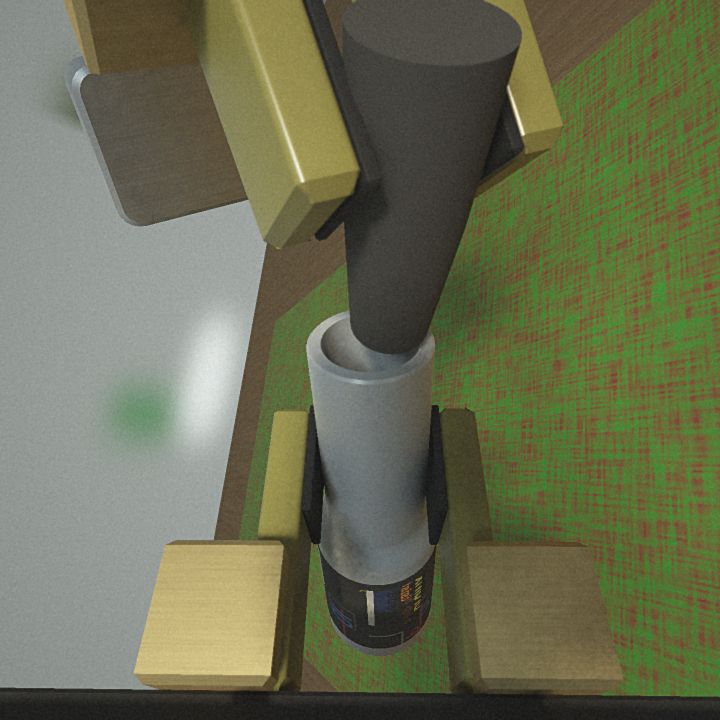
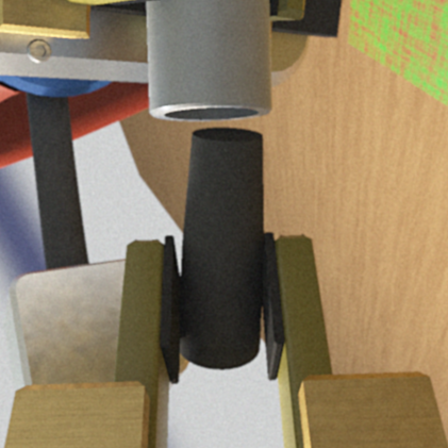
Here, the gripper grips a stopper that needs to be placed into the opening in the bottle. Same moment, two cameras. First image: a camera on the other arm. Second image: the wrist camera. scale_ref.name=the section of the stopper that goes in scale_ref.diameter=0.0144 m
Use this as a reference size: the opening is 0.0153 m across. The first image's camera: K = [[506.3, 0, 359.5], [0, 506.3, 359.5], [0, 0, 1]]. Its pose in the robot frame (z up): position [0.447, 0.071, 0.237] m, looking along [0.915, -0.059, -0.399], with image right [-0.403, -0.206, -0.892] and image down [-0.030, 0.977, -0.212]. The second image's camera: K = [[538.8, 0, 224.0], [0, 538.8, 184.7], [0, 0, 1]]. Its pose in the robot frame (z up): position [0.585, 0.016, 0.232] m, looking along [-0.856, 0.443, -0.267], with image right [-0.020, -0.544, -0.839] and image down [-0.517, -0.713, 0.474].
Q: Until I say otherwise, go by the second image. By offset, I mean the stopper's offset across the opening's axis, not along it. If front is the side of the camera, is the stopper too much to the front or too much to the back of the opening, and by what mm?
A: Too much to the back, 1 mm.
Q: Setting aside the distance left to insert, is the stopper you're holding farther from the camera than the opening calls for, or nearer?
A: Farther
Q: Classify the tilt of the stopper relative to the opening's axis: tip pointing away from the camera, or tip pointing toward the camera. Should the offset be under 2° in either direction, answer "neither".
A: toward
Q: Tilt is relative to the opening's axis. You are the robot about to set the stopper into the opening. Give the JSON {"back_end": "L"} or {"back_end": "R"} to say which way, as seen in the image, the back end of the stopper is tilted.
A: {"back_end": "L"}
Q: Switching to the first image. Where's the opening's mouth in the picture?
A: [370, 340]
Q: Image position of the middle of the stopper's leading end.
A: [389, 322]
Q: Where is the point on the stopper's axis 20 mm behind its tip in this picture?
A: [405, 212]
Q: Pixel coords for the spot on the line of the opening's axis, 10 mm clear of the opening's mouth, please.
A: [368, 282]
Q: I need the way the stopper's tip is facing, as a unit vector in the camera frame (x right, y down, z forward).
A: [-0.05, 0.58, 0.81]
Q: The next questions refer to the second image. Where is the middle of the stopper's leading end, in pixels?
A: [227, 134]
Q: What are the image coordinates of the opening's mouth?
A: [211, 114]
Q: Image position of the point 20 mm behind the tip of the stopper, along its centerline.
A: [223, 246]
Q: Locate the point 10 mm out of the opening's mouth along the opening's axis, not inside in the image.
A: [213, 176]
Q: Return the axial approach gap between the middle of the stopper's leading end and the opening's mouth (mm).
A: 3
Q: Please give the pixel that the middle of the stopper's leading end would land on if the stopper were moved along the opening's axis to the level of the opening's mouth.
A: [226, 114]
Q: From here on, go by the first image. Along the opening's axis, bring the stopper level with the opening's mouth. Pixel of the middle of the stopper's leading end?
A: [389, 339]
